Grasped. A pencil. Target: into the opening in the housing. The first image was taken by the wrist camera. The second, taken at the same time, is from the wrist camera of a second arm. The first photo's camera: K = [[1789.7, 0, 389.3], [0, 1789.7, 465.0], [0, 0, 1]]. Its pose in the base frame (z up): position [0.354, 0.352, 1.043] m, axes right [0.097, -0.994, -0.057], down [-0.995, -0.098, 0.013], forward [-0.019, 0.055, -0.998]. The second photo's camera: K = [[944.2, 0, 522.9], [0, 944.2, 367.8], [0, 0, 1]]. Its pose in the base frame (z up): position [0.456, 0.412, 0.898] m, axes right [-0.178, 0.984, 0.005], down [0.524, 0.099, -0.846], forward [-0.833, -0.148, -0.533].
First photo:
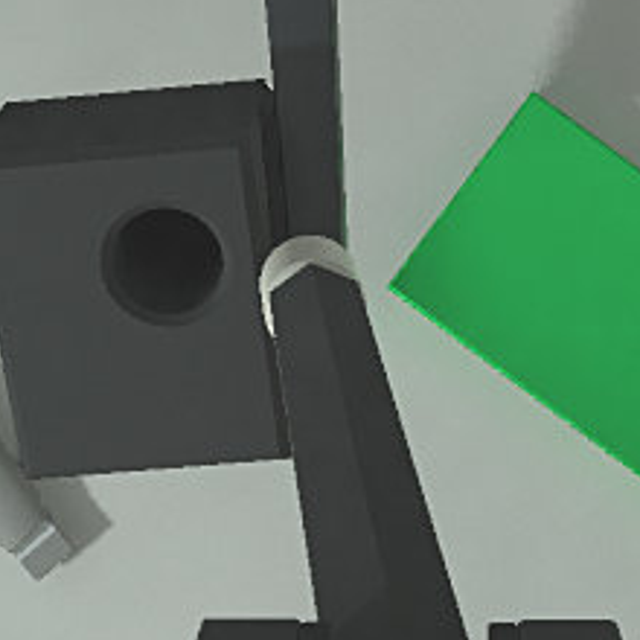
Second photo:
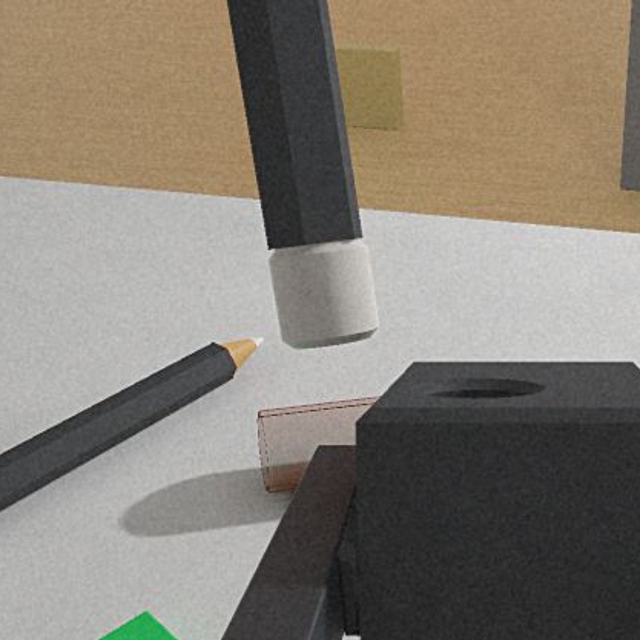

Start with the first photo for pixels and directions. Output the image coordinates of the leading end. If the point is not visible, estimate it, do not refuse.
(309, 280)
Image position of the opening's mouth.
(166, 265)
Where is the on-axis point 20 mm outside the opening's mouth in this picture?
(142, 328)
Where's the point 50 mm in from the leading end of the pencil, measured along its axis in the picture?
(348, 452)
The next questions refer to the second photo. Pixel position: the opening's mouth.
(477, 387)
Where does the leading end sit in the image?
(332, 341)
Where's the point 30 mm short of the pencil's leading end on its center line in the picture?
(288, 68)
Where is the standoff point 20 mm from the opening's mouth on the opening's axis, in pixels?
(476, 206)
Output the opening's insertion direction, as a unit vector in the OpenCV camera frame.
[0.00, 0.99, 0.13]
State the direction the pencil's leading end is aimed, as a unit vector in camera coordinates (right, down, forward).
[0.12, 0.98, 0.16]
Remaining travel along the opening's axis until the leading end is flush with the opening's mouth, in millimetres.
5.0 mm
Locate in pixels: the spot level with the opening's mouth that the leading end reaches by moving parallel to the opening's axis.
(333, 385)
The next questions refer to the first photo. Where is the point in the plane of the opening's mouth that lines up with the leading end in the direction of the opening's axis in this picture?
(311, 265)
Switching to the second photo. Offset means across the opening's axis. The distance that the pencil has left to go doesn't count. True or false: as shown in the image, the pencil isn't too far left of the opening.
False
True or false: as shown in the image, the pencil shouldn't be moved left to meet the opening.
True
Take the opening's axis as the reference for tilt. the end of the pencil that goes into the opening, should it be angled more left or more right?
left
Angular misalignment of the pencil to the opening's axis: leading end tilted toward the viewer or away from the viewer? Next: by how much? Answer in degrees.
away, 1°
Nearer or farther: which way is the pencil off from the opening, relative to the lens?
Farther
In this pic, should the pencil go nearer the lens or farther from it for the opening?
Nearer
